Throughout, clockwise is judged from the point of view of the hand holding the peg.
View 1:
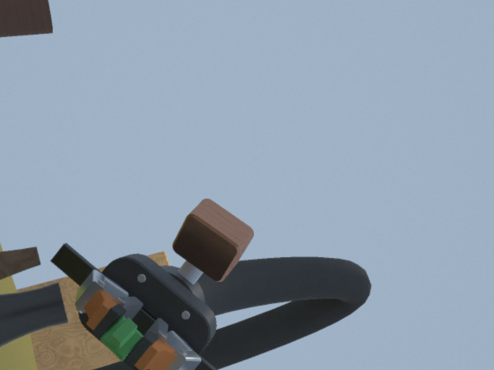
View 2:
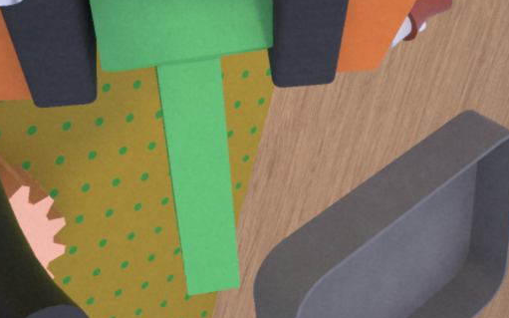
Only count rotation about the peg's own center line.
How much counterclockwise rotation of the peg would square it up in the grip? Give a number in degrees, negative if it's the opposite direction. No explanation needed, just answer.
-4
